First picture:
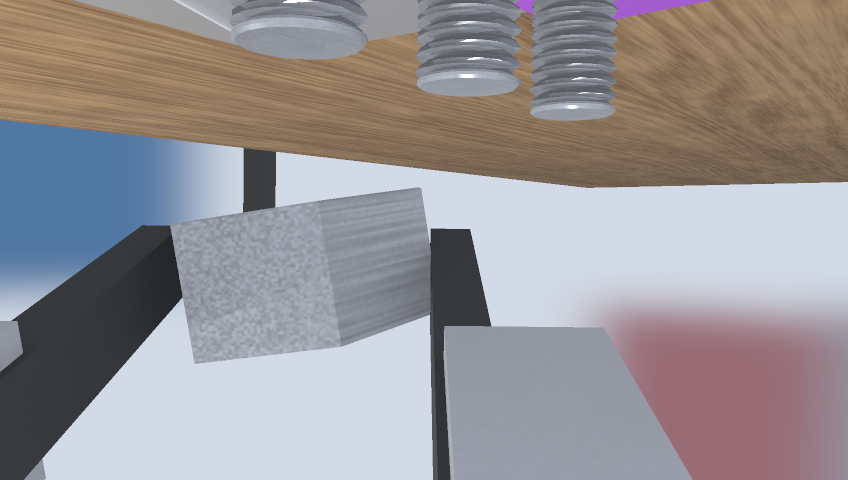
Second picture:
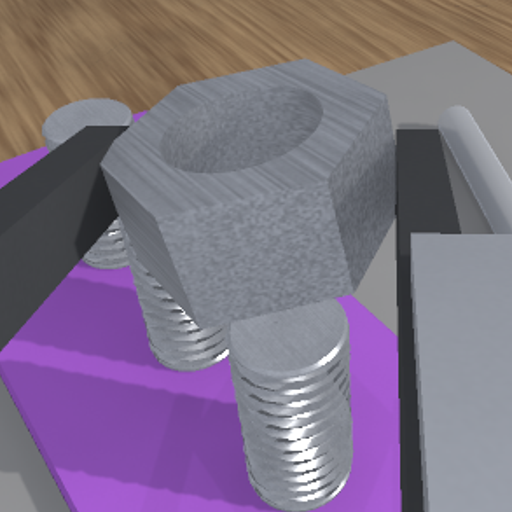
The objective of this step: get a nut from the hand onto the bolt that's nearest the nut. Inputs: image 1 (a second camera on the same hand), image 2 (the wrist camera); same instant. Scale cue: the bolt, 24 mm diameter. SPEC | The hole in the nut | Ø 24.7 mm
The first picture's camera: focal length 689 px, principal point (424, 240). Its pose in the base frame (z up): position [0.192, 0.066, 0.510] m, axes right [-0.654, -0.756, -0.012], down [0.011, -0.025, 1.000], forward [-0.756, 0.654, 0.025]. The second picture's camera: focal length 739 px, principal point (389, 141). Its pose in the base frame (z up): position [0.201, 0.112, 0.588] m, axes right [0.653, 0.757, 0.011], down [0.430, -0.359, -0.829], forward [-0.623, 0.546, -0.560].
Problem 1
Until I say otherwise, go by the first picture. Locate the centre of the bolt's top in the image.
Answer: (299, 44)
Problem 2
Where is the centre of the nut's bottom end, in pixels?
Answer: (291, 207)
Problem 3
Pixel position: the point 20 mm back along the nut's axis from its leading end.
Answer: (310, 324)
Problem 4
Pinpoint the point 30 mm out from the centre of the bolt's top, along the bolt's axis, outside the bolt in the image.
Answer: (298, 217)
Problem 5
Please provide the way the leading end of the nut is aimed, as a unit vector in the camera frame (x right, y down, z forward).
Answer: [-0.15, -0.99, -0.06]
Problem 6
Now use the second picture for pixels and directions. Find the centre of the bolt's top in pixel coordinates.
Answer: (287, 325)
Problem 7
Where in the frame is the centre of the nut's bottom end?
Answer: (273, 231)
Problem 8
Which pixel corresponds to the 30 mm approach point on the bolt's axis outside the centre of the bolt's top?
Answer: (276, 202)
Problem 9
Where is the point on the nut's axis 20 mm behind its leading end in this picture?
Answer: (242, 128)
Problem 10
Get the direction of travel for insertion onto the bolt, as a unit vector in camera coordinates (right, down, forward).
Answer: [-0.01, 0.83, 0.56]
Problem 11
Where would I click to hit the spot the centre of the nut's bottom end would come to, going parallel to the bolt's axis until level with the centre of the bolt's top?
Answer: (285, 347)
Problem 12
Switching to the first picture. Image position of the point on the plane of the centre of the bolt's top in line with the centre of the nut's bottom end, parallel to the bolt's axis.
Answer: (292, 36)
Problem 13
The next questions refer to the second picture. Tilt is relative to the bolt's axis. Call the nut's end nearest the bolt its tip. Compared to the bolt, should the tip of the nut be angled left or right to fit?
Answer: Left.
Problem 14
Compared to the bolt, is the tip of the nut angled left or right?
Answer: Right.
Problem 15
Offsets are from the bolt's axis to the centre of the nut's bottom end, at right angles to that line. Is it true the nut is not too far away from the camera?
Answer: Yes
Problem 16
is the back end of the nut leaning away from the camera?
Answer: yes
